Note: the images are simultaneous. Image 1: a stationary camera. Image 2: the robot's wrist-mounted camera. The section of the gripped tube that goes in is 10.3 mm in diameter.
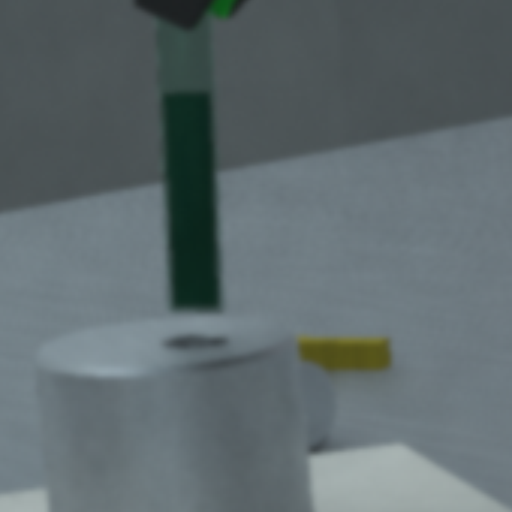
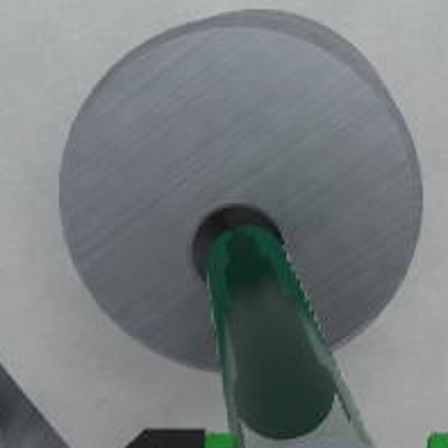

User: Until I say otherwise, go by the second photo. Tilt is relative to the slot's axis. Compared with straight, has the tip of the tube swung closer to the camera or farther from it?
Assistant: farther

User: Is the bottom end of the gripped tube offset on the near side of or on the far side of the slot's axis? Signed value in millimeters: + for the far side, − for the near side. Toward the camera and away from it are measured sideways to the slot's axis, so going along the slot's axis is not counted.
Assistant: -0.6

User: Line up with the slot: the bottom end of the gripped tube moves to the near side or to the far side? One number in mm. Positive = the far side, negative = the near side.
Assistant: 0.6

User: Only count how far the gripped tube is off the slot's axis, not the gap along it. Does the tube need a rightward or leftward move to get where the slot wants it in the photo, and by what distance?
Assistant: Leftward, 1.4 mm

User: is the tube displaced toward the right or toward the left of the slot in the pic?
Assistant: toward the right
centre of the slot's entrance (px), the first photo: [196, 341]
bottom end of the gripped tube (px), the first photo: [196, 313]
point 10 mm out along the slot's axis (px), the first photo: [191, 286]
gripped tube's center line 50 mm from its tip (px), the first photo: [184, 38]
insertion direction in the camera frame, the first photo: [0.10, 0.99, 0.02]
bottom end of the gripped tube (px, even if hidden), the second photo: [246, 263]
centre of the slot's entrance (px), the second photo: [237, 254]
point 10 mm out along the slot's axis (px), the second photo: [230, 277]
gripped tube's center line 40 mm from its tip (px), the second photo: [284, 394]
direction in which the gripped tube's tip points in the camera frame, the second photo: [-0.17, -0.25, 0.95]
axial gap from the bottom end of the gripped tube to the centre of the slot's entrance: 4.8 mm
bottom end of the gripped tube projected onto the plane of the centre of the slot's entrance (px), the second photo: [249, 253]
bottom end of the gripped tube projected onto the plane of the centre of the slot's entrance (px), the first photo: [198, 339]

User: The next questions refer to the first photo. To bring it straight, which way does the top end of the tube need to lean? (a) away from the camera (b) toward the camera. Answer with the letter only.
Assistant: b

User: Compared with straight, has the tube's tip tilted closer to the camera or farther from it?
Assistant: Closer to the camera.
